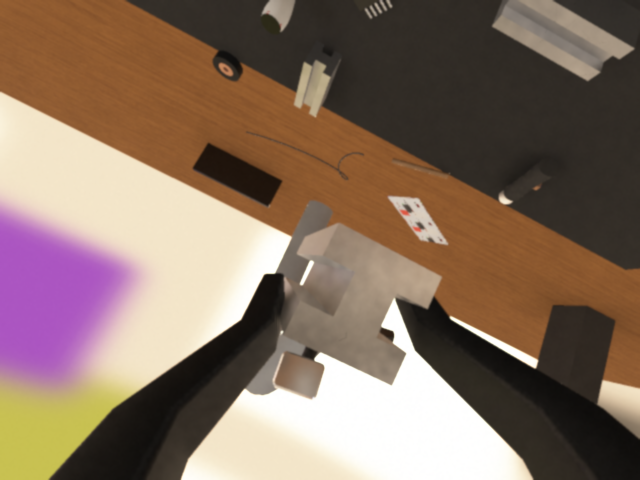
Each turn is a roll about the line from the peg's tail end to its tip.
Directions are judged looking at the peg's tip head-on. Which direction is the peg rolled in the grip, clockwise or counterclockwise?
Counterclockwise
